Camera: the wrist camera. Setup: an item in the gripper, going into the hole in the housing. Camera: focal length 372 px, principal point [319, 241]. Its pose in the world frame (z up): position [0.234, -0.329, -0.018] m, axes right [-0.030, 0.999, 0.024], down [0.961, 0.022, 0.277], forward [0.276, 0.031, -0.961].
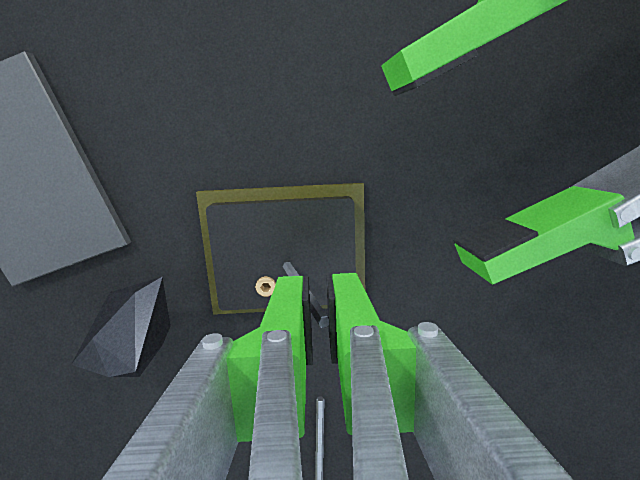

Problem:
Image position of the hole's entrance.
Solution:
[265, 287]
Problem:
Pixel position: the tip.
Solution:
[287, 265]
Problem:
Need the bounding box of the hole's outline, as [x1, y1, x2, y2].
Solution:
[260, 283, 270, 292]
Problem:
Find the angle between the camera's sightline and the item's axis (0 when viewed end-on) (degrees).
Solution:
20.8°
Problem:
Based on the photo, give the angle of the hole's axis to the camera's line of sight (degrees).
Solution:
24.0°
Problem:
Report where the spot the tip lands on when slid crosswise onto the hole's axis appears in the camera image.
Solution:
[265, 289]
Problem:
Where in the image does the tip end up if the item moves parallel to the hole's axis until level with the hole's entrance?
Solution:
[287, 264]
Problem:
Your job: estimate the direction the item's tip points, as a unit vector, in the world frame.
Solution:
[0.04, -0.25, -0.97]
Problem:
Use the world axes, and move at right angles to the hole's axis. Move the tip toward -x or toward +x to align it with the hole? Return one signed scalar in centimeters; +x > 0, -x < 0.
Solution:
+1.26
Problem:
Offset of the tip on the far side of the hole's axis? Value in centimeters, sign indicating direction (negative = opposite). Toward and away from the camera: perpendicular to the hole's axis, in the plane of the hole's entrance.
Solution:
-1.47
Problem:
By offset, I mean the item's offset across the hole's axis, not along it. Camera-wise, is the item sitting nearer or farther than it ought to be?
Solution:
nearer
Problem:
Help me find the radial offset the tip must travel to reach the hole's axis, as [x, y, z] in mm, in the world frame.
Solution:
[12.6, -11.0, 0.0]
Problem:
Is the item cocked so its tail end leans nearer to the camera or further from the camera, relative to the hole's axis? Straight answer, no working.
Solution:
Nearer
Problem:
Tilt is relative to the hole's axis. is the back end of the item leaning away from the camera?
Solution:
no
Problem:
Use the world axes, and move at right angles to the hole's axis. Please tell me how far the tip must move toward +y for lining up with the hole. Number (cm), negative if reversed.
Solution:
-1.10
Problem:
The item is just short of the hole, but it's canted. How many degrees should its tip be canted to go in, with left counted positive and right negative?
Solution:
-13.7°
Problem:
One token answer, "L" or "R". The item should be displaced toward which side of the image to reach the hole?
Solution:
L
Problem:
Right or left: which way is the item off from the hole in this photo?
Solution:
It's off to the right.
